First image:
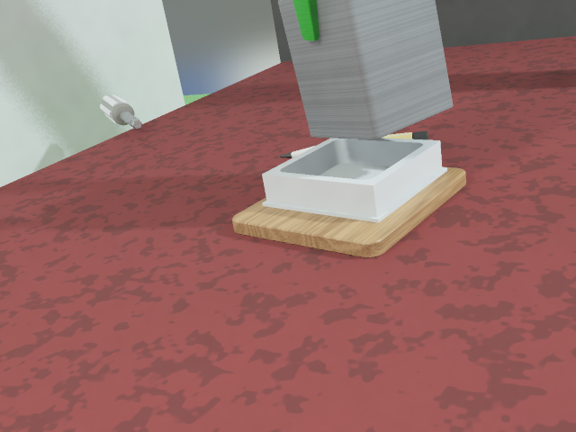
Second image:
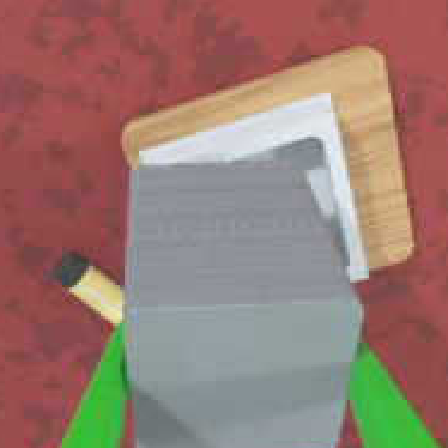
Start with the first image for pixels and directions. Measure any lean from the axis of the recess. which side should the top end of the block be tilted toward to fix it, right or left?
right
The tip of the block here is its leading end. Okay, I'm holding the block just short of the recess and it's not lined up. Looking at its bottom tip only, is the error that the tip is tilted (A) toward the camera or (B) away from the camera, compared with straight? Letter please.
A
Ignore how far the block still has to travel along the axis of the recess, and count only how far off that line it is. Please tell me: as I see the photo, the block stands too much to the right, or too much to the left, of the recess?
Too much to the right
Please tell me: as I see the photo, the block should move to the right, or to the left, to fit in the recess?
To the left
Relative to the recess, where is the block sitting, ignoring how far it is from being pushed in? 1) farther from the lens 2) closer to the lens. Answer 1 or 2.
1
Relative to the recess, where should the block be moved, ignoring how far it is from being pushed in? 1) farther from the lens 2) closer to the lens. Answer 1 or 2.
2
